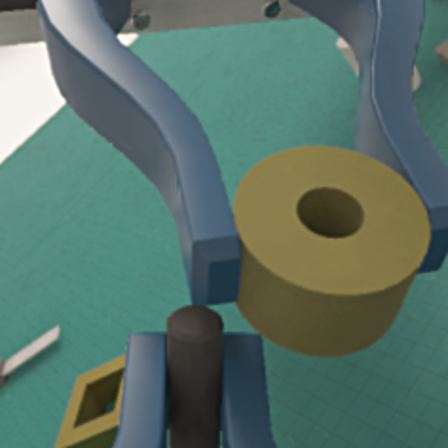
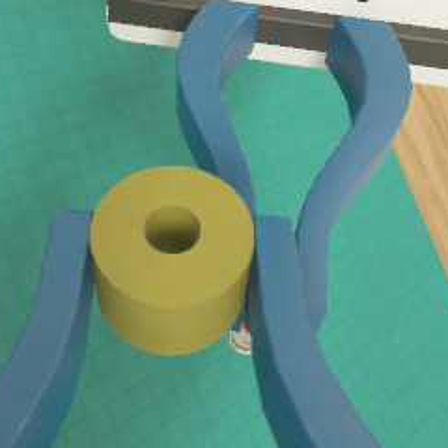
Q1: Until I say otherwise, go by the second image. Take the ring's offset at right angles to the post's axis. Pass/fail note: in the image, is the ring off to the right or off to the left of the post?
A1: Off to the left
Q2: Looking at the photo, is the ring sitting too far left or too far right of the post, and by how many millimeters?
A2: Too far left, 18.5 mm
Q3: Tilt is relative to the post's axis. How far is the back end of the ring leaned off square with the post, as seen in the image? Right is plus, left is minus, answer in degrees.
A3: 4°
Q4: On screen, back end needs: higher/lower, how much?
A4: Lower, 20°
